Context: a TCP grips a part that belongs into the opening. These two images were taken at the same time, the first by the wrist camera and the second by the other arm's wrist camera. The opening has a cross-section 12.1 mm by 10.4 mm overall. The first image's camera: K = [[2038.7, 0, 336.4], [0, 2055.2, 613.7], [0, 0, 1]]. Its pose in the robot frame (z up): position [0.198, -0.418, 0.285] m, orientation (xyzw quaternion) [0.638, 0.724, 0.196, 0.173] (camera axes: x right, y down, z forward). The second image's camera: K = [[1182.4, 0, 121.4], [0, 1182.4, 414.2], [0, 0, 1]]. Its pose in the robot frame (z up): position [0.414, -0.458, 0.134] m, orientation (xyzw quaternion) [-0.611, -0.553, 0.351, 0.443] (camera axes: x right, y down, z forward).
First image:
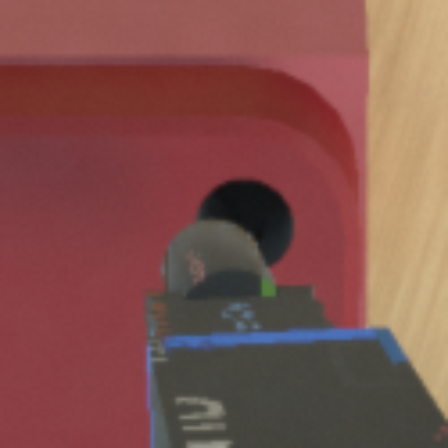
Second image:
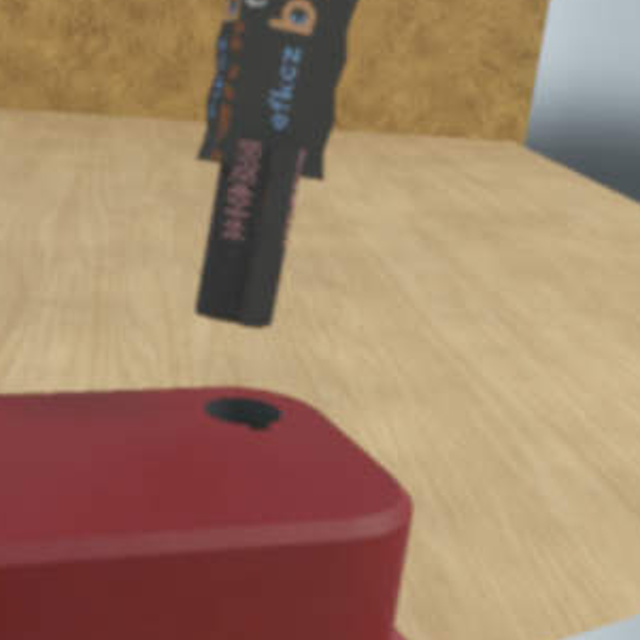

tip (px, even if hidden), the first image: (212, 269)
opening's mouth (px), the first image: (244, 226)
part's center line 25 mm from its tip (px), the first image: (236, 333)
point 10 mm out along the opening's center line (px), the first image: (240, 260)
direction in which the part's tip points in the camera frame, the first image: [-0.14, -0.38, 0.91]
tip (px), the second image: (232, 319)
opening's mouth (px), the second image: (243, 411)
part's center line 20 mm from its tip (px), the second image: (261, 161)
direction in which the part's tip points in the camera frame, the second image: [-0.16, 0.97, 0.20]
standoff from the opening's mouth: 12.6 mm
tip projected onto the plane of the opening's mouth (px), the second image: (223, 411)
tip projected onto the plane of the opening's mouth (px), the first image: (218, 225)

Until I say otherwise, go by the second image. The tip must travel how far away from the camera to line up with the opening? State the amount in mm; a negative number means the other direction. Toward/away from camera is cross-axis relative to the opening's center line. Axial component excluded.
+1.0

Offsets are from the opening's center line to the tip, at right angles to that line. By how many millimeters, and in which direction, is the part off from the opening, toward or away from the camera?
1.0 mm toward the camera

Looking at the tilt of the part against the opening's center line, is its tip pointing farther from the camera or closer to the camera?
closer

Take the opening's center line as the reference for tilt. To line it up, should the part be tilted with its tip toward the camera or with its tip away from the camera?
Tilt it 10.3° with its tip away from the camera.

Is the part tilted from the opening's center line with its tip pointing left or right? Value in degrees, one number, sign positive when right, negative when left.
-4.6

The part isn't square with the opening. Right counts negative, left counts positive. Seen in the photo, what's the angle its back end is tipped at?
-4.6°

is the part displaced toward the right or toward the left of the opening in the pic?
toward the left

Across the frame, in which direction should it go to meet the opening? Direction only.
right

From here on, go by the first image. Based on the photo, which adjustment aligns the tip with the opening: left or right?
right

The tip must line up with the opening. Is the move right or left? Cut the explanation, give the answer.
right
